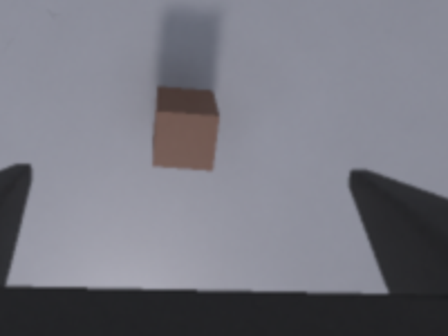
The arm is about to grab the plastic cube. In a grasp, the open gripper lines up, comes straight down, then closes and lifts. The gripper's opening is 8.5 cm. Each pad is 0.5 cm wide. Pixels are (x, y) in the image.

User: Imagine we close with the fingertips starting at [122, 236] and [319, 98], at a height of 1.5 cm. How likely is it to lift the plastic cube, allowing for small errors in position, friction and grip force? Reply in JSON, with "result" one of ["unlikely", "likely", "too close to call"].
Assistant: {"result": "unlikely"}
